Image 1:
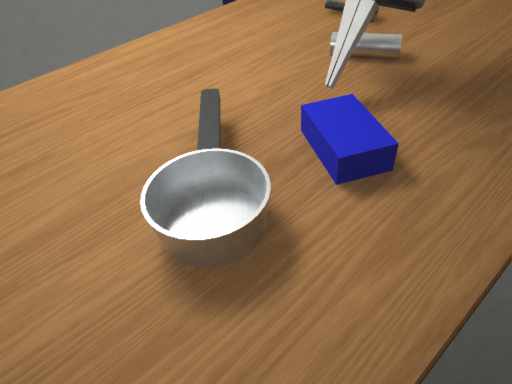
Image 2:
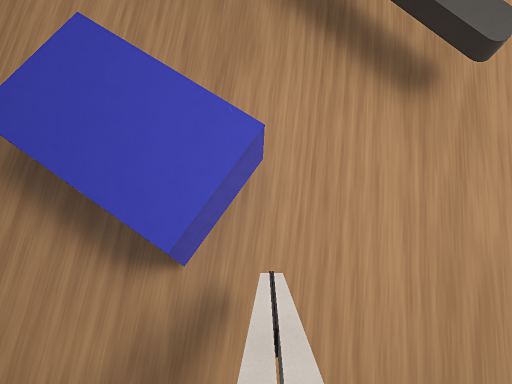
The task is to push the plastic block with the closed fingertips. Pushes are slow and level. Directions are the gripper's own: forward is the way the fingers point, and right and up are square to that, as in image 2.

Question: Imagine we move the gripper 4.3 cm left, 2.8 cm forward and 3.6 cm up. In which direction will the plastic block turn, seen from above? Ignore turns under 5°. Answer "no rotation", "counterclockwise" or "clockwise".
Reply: no rotation

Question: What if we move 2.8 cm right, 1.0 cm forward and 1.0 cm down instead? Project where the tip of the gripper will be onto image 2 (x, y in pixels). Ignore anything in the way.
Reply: (337, 289)

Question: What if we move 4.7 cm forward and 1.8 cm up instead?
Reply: (267, 195)
